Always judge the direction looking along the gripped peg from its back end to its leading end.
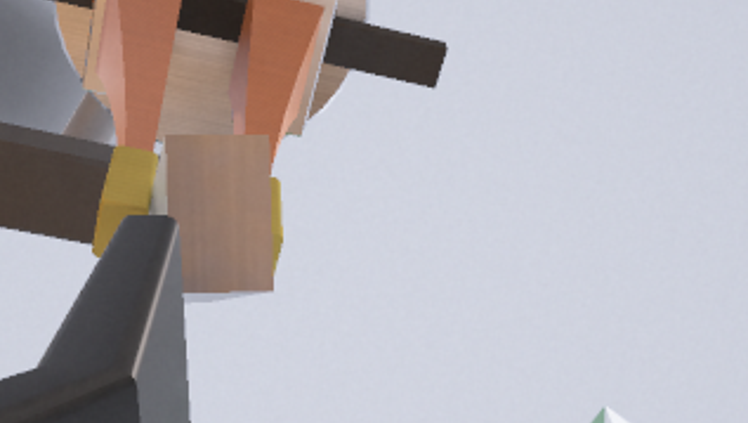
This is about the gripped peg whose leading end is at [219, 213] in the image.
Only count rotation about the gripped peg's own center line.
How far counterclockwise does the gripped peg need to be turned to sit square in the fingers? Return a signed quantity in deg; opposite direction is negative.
+12
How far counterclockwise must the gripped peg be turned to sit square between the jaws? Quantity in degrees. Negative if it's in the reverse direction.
+12
